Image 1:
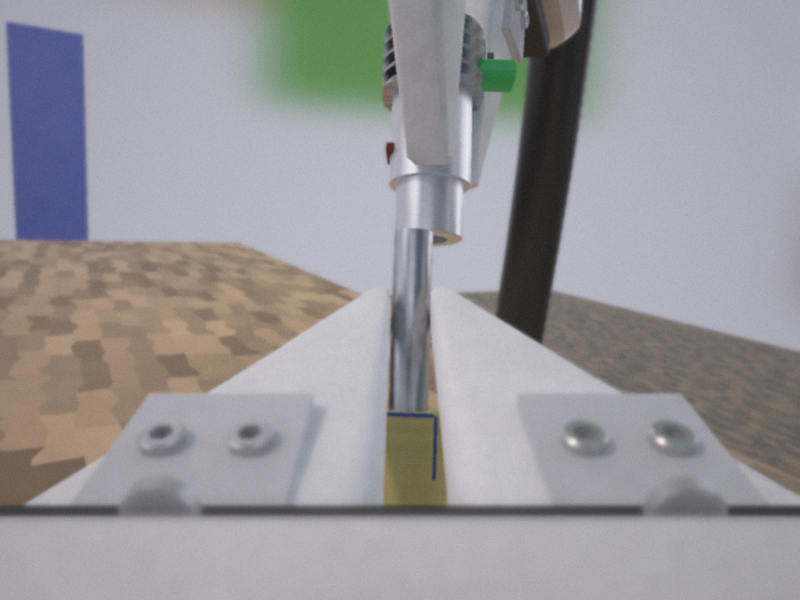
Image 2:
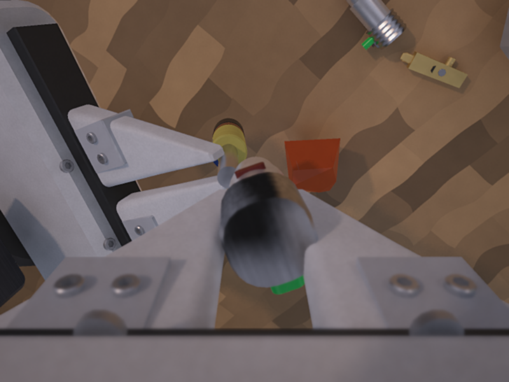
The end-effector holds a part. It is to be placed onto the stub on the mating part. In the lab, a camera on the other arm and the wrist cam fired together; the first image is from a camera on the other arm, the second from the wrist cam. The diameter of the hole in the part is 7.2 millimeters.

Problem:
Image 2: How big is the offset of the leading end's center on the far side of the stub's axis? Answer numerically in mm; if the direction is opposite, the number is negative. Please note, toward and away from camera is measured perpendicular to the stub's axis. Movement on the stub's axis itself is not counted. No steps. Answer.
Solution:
+1
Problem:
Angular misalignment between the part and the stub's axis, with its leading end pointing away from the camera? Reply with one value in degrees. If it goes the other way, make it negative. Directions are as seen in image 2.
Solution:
0
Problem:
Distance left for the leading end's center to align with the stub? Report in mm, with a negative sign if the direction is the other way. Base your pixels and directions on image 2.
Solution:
+8
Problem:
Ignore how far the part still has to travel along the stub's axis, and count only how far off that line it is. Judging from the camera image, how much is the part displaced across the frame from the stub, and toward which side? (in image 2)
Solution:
8 mm toward the right
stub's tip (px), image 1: [413, 232]
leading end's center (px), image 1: [428, 239]
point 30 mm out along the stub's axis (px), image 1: [419, 69]
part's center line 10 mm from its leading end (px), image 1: [429, 187]
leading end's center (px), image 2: [255, 177]
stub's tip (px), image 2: [228, 177]
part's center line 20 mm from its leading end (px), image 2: [261, 203]
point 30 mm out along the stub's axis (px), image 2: [228, 220]
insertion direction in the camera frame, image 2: [-0.07, -0.31, 0.95]
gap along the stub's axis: 1 mm
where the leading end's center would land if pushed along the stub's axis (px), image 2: [255, 177]
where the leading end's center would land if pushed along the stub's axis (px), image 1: [427, 242]
